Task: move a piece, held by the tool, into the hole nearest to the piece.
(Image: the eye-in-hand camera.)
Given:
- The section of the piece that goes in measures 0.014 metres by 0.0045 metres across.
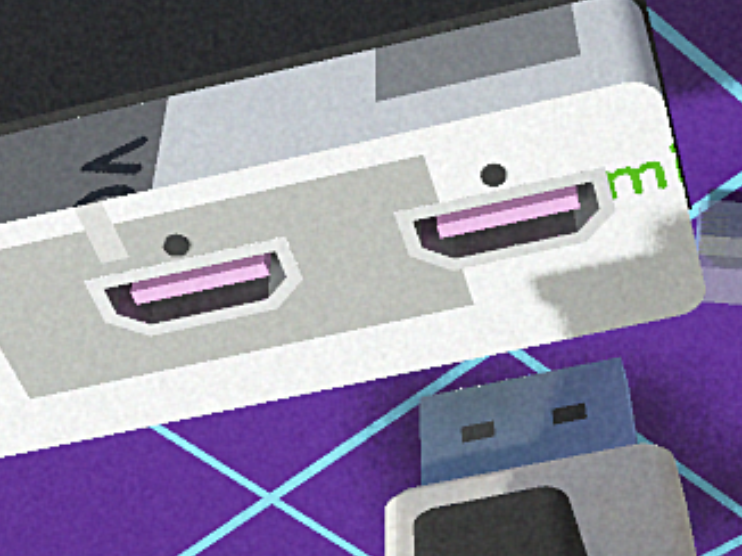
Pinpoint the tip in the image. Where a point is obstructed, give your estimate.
(526, 396)
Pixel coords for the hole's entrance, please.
(508, 223)
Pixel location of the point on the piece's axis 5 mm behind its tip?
(531, 453)
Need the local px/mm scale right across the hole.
12.9
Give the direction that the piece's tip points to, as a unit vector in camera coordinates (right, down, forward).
[-0.03, -0.57, 0.82]
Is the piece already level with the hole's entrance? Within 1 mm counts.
No
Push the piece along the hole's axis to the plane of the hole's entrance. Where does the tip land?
(508, 223)
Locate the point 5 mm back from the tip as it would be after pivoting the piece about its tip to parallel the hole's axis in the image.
(532, 453)
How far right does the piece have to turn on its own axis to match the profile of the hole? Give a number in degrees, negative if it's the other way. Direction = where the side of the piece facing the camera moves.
0.0
